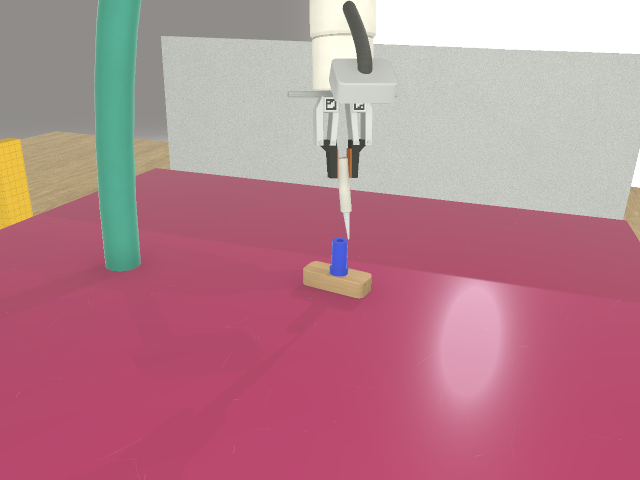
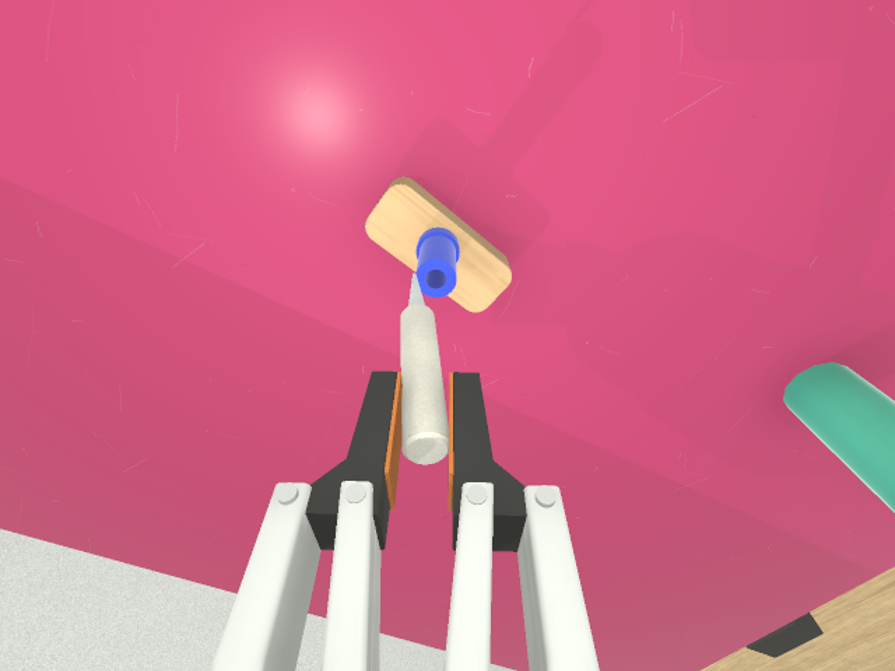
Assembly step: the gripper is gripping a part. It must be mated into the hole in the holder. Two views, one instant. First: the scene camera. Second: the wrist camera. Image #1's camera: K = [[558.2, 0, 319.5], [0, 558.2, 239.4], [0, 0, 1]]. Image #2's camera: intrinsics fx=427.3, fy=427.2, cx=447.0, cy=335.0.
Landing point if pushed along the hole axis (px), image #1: (348, 241)

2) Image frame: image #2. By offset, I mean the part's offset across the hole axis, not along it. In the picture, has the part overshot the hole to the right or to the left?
It has overshot to the left.

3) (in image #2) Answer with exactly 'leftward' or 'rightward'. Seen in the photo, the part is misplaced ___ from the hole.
leftward
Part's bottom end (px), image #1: (348, 239)

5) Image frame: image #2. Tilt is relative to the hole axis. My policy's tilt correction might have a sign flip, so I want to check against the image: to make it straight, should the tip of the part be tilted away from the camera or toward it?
The tip should be tilted away from the camera.

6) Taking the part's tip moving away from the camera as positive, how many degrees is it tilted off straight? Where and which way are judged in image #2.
-5°
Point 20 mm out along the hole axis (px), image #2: (434, 298)

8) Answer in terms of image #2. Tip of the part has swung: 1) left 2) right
1

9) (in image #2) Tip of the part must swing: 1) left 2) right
2
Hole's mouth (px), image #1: (340, 240)
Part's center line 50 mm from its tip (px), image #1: (345, 198)
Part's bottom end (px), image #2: (414, 274)

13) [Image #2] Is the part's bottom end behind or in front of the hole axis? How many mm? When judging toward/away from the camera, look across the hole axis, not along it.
In front, 1.7 mm
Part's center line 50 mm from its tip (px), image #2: (419, 342)
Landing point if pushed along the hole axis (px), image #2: (414, 272)
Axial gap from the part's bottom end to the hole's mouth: 2.5 mm
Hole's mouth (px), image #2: (435, 279)
